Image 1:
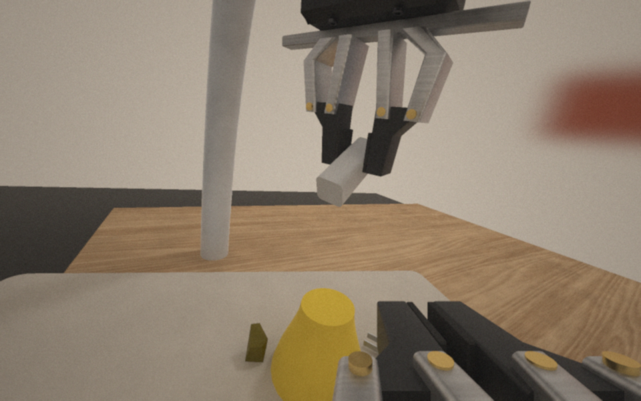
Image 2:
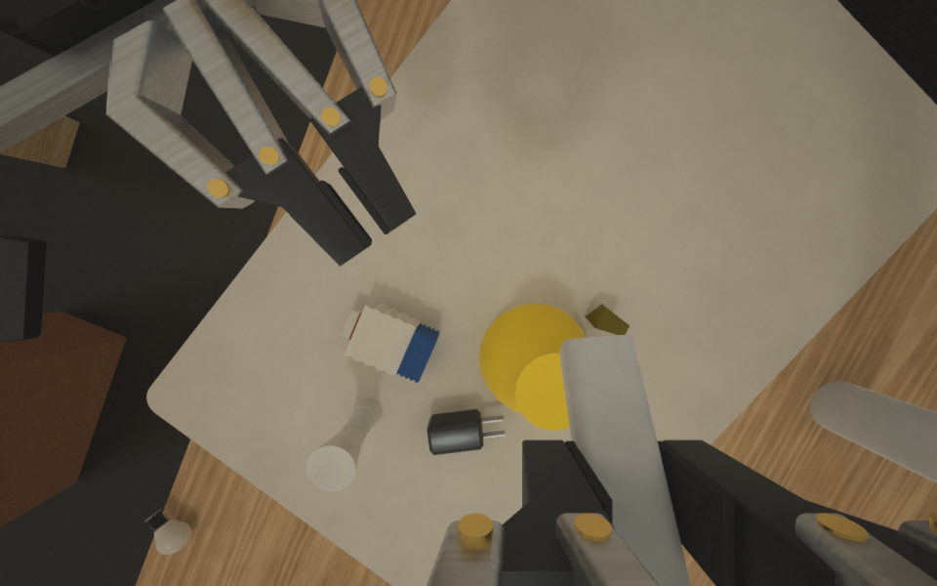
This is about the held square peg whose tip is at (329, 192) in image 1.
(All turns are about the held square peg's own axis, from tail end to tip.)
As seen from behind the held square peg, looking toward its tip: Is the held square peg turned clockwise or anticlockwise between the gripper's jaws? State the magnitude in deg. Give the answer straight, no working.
anticlockwise, 9°
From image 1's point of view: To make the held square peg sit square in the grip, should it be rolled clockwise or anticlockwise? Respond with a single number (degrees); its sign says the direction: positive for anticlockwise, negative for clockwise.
+9
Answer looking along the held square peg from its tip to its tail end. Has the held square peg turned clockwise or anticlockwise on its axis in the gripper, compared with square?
clockwise
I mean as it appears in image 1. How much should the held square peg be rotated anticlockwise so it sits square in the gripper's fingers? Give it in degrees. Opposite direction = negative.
+9
